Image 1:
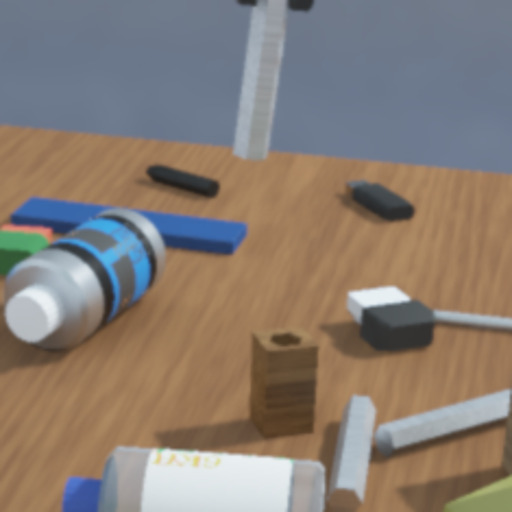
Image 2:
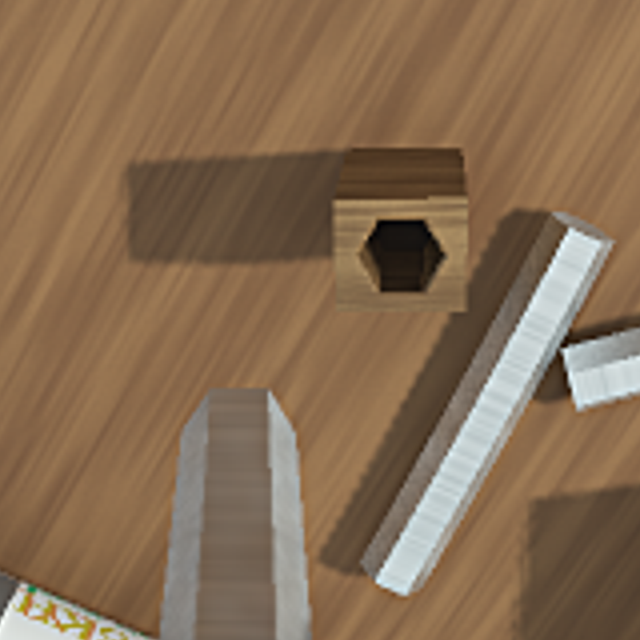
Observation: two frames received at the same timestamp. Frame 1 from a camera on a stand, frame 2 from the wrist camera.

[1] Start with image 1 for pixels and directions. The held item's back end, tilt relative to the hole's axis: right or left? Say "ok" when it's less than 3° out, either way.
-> right
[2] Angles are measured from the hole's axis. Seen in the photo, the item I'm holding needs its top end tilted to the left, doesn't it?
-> Yes
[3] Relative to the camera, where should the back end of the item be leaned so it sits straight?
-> Toward the camera
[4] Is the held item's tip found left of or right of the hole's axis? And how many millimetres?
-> left, 15 mm
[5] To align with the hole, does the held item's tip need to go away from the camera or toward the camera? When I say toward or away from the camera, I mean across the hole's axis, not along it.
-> away
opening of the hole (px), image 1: [285, 338]
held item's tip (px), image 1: [250, 155]
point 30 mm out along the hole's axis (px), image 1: [289, 259]
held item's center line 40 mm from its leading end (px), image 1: [267, 32]
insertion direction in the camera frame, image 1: [-0.05, 0.86, 0.50]
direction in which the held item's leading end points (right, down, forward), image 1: [-0.16, 0.87, 0.46]
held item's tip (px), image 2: [238, 433]
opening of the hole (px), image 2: [400, 256]
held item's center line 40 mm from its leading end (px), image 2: [235, 614]
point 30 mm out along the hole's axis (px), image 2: [396, 321]
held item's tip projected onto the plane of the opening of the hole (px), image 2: [293, 256]
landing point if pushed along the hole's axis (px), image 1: [243, 343]
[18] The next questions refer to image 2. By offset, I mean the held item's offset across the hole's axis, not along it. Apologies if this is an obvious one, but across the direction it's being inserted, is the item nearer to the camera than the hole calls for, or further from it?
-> further
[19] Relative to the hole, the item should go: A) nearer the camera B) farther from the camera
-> A
